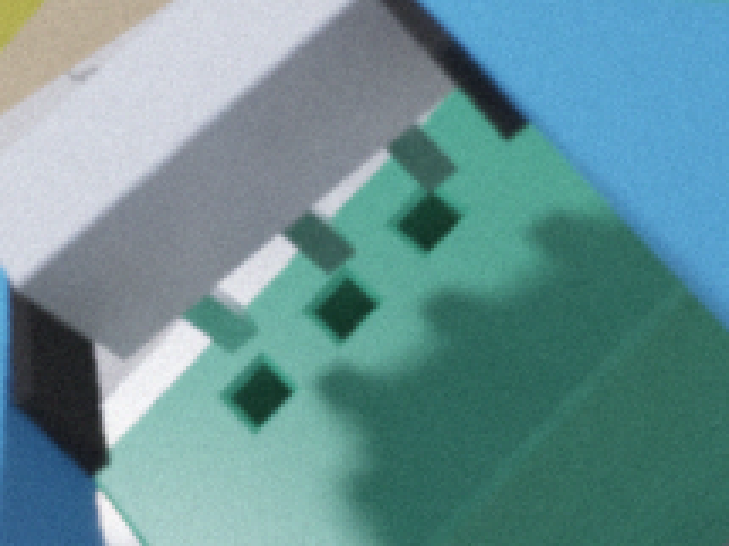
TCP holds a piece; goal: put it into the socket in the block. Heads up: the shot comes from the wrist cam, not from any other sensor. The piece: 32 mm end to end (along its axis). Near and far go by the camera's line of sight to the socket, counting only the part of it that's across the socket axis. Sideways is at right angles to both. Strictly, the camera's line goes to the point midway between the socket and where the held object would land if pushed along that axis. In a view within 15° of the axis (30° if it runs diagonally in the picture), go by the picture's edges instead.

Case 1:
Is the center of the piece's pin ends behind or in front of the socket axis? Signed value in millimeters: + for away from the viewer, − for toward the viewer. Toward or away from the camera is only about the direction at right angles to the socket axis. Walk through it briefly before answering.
Bottom at [334, 251], socket at [342, 305]
Gap along the axis ≈ 9.7 mm
Pushed straight in, it lands at [377, 296]
Its miss has a component of 17.5 px toward the viewer
Scale that way ≈ 8.41 px/mm
Offset = 17.5 / 8.41 = 2.1 mm
So: -2.1

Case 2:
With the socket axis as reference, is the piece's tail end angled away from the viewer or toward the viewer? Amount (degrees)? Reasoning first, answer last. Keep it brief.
Bottom at [334, 251]
30 mm back along its center line: [163, 102]
If it were straight, that would be at [175, 85]
The difference has a component of 3.8 px toward the viewer
At about 8.44 px/mm, that's 3.8 / 8.44 = 0.5 mm
Its tail end leans asin(0.5 / 30) = 1° that way, so its bottom points away from the viewer
So: toward, 1°

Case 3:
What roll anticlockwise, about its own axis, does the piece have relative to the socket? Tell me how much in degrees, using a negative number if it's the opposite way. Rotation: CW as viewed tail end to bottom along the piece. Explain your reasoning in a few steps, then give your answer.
Across its bottom, its midline runs from [223, 341] to [449, 157]
Matched to the socket, that would run from [236, 359] to [432, 141]
So it's rolled about 11° clockwise
So: -11

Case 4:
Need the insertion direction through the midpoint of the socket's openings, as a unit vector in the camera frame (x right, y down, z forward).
[0.57, 0.52, 0.63]

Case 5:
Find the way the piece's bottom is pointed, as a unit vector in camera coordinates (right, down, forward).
[0.60, 0.48, 0.64]
